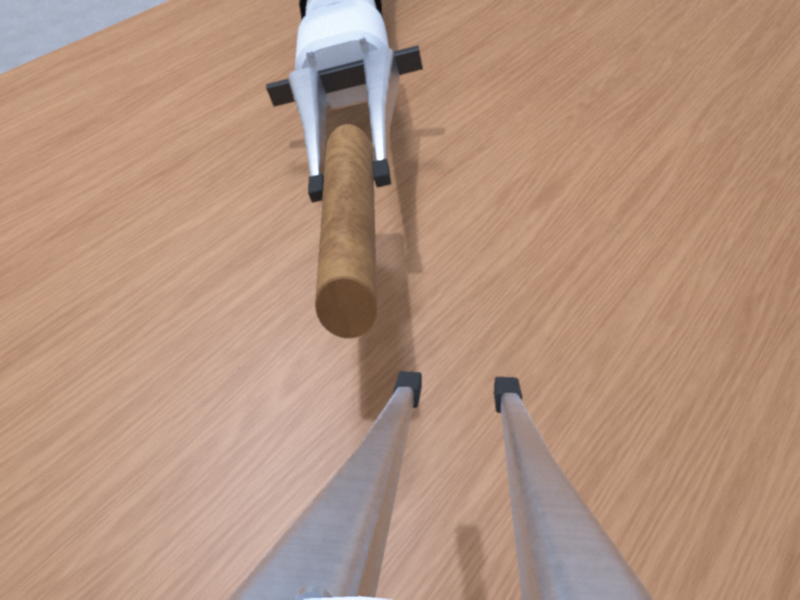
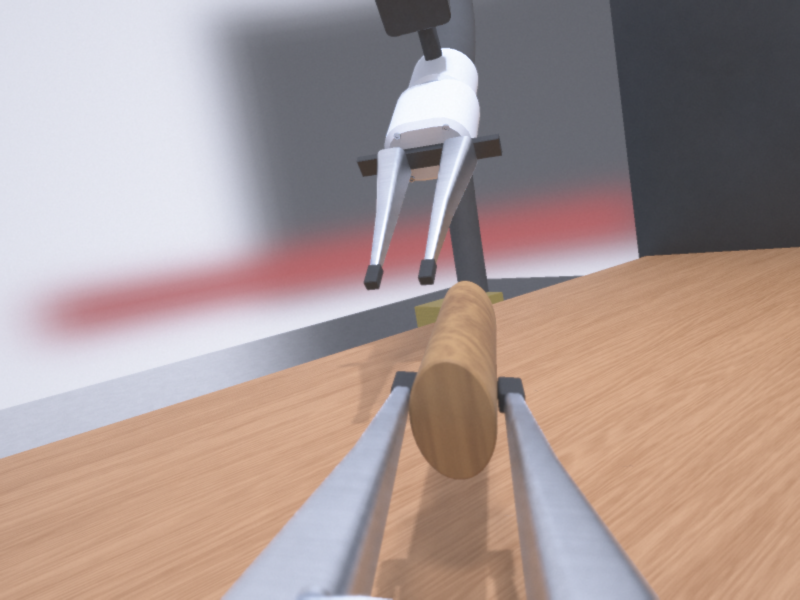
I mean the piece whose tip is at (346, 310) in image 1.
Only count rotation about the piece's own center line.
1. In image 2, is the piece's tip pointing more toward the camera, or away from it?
away

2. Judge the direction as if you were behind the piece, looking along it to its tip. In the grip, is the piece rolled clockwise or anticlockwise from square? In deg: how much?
anticlockwise, 11°
